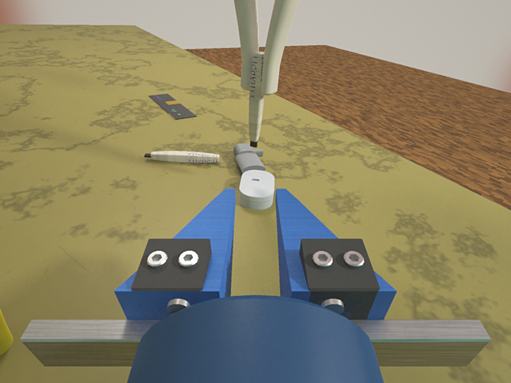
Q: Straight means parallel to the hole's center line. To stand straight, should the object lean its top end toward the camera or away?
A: away
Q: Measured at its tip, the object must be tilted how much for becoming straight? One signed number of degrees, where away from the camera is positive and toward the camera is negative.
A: -5.3°
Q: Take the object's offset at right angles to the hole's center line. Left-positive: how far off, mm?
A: 3.5 mm
